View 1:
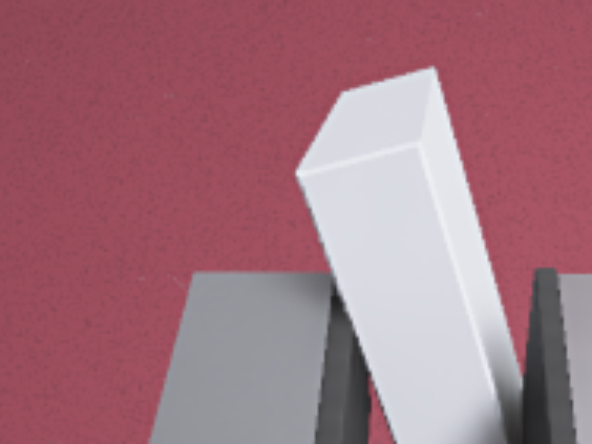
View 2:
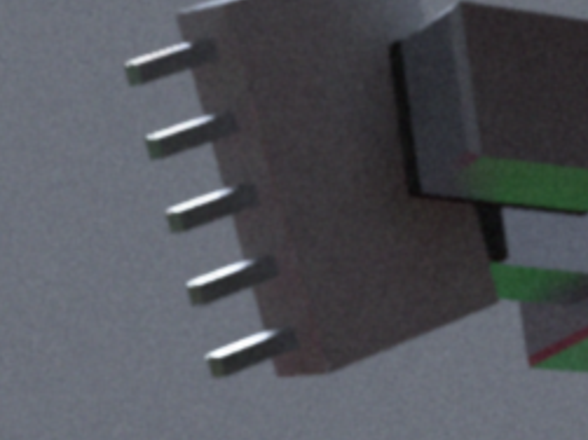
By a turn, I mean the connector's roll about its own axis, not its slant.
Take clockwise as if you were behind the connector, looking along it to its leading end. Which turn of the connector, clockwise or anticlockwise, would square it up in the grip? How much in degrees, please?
Clockwise, 16°

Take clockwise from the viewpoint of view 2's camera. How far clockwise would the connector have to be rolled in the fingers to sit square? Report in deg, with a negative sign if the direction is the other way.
-16

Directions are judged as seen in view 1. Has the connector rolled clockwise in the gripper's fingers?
No

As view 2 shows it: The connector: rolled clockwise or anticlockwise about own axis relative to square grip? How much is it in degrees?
Clockwise, 16°
